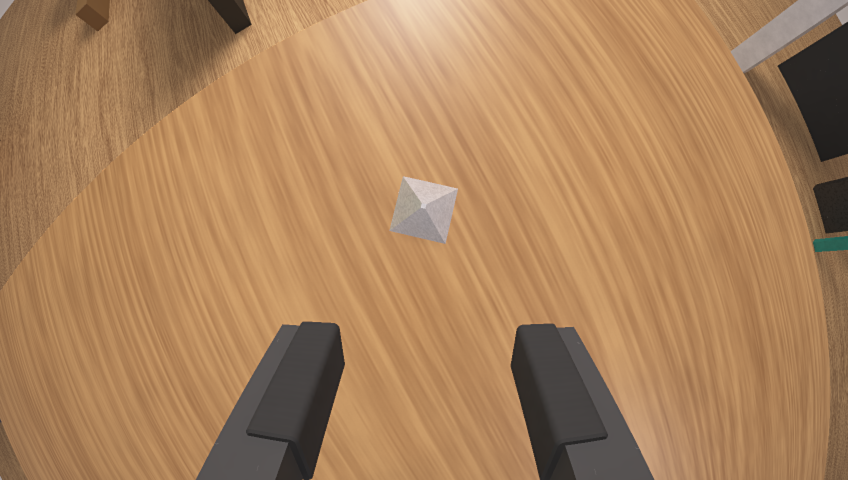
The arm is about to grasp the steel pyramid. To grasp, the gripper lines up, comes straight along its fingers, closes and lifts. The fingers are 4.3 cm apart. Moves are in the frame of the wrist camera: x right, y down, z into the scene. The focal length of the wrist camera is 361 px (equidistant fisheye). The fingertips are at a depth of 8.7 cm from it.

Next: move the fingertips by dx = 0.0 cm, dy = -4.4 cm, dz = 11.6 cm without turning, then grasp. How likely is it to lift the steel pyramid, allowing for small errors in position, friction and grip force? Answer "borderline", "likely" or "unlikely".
unlikely
